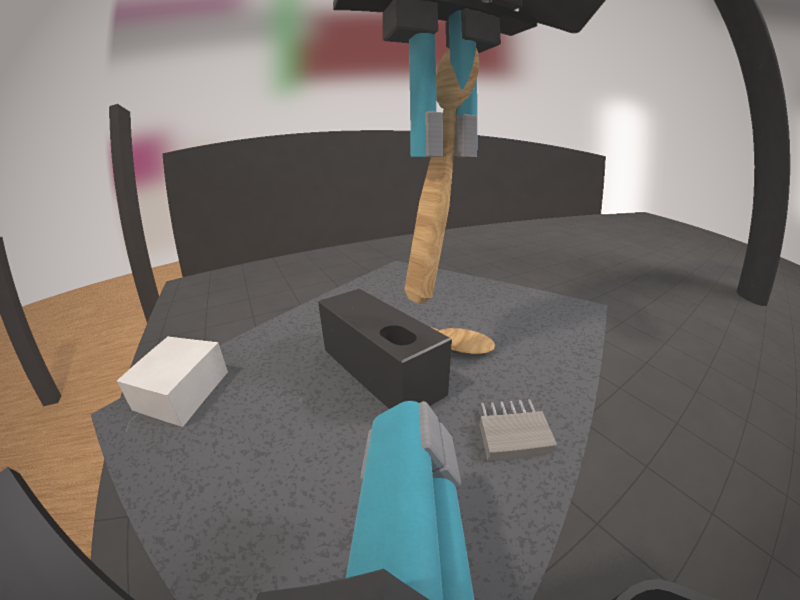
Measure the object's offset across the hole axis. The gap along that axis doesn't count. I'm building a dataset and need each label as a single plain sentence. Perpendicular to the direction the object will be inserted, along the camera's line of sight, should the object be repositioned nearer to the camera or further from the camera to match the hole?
It should be repositioned nearer to the camera.
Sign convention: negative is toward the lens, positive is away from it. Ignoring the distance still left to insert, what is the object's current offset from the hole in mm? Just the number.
12
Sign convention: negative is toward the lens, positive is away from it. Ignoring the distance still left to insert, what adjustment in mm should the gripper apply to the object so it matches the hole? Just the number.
-12
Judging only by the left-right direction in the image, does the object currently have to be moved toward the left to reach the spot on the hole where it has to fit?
Yes
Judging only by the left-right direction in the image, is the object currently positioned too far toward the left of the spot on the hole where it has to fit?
No
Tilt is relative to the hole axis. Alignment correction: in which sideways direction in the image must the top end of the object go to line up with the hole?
Left
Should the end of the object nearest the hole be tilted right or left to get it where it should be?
right
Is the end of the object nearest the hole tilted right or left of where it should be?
left
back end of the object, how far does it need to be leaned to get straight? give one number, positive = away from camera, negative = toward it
-9°
